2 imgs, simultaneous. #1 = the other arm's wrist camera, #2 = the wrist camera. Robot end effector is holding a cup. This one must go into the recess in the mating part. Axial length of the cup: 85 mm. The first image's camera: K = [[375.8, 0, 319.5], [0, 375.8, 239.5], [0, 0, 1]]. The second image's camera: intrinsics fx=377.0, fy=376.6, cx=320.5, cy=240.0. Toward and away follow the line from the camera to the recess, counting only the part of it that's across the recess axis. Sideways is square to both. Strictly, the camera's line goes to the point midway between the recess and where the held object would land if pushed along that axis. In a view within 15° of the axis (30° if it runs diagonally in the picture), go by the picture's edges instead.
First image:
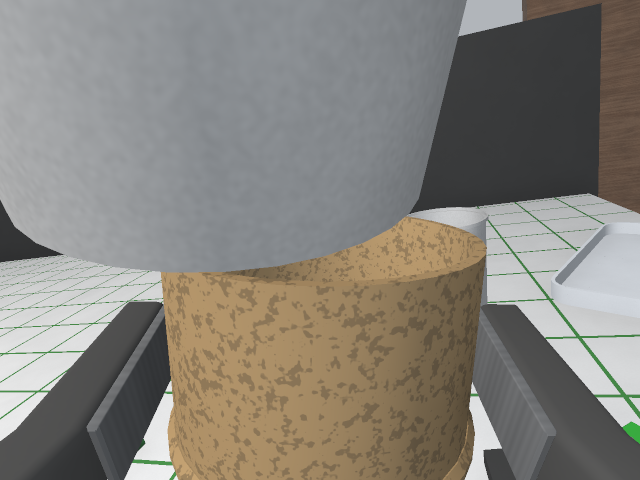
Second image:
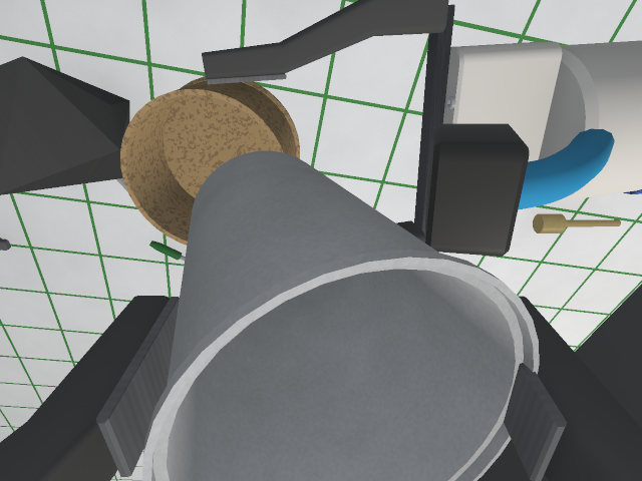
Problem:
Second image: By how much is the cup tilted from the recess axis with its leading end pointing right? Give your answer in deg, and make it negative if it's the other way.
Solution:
-13

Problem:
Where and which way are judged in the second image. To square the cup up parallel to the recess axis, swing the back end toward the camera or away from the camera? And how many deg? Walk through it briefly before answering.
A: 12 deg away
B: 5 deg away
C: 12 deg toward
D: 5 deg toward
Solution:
Leading end at (266, 222)
50 mm back along its center line: (303, 303)
If it were straight, that would be at (233, 319)
The difference has a component of 39.9 px toward the camera
At about 3.73 px/mm, that's 39.9 / 3.73 = 10.7 mm
Its back end leans asin(10.7 / 50) = 12° that way, so its leading end points away from the camera
So: A

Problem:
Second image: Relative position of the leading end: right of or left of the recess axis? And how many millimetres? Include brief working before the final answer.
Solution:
Leading end at (266, 222), recess at (205, 178)
Gap along the axis ≈ 14.2 mm
Pushed straight in, it lands at (271, 206)
Its miss has a component of 71.0 px right
Scale that way ≈ 2.84 px/mm
Offset = 71.0 / 2.84 = 25.0 mm
So: 25.0 mm right
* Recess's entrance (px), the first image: (322, 233)
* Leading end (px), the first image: (233, 163)
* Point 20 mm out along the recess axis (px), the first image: (322, 127)
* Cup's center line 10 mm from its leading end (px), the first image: (227, 81)
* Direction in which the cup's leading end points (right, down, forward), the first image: [-0.04, 0.85, 0.52]
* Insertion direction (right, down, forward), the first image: [-0.01, 0.97, 0.23]
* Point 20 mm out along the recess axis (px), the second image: (187, 199)
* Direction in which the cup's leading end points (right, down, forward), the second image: [-0.29, -0.40, 0.87]
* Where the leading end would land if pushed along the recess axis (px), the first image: (238, 267)

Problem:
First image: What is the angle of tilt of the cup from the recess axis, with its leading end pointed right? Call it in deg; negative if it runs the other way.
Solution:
-1
